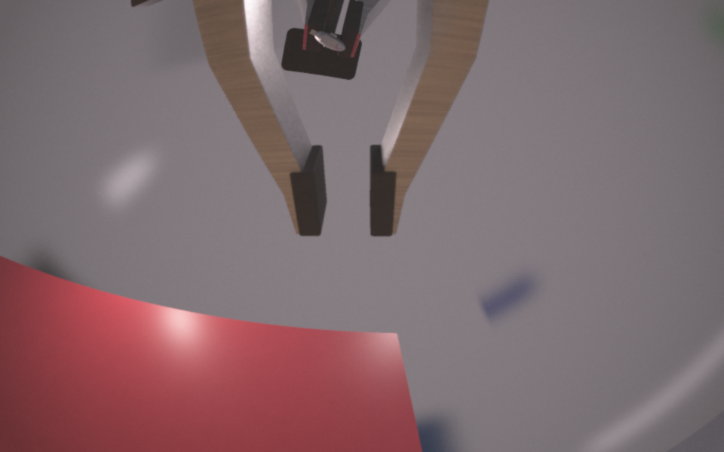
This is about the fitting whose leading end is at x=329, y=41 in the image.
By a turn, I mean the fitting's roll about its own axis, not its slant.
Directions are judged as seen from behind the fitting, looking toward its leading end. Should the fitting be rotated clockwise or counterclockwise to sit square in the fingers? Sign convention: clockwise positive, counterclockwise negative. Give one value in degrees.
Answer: 20
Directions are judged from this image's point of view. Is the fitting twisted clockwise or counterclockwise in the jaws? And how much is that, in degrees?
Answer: clockwise, 20°
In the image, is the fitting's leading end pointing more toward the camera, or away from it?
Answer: toward
